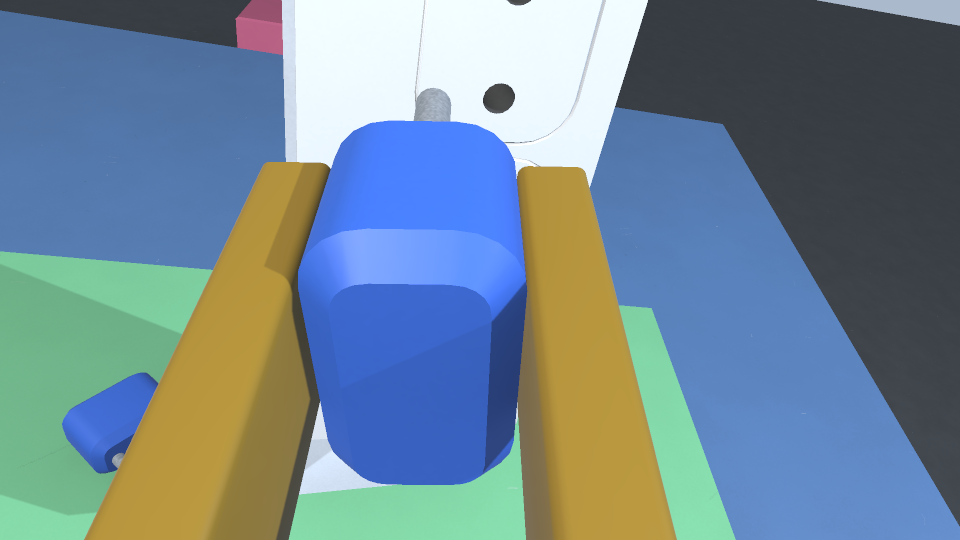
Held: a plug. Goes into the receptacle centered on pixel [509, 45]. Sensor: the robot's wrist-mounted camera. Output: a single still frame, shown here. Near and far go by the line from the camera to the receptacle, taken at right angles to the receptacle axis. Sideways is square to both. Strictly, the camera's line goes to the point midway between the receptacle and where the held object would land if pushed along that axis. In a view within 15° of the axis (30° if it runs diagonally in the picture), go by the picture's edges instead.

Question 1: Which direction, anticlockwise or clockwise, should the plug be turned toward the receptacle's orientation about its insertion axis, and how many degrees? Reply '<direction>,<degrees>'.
clockwise,8

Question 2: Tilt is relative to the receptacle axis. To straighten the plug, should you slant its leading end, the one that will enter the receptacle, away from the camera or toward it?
toward

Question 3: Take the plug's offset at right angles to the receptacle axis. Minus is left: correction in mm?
17.4 mm

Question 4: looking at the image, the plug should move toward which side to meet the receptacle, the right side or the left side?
the right side

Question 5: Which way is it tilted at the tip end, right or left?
right
